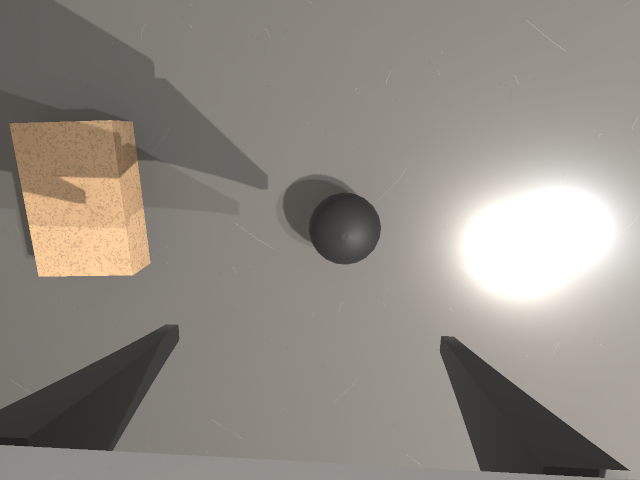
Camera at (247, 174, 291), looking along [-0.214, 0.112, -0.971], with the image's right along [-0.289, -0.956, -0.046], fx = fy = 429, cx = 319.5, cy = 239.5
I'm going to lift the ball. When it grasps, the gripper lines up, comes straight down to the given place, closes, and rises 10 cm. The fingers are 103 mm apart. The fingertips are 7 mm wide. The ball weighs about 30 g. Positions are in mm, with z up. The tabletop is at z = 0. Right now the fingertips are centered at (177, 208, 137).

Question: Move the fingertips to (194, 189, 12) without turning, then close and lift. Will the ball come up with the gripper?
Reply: Yes

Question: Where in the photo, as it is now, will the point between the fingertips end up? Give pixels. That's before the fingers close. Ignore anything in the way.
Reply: (342, 221)

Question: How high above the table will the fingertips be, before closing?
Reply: 12 mm

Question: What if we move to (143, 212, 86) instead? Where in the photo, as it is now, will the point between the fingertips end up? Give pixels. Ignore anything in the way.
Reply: (326, 352)

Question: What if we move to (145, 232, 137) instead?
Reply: (275, 419)

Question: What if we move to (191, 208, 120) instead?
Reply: (301, 289)

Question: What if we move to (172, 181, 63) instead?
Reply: (365, 272)
